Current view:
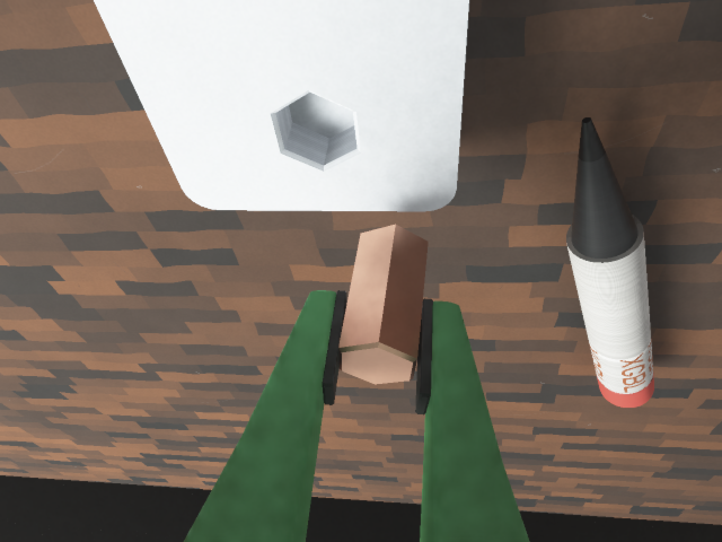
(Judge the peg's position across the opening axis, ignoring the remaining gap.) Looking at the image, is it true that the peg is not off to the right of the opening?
No
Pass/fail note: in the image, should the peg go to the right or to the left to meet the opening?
To the left
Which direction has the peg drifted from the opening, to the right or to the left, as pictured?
It has drifted to the right.
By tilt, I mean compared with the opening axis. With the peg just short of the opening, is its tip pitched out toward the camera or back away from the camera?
Out toward the camera
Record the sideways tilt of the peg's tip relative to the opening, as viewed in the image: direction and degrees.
Right, 2°
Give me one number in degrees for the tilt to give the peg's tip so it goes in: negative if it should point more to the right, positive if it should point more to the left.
+2°
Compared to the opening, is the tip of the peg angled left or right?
Right.
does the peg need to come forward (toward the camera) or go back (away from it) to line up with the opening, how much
forward, 21.7 mm
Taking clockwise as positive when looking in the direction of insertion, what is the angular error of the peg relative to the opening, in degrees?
6°
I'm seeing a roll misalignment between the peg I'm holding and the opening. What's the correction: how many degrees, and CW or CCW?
6° CCW
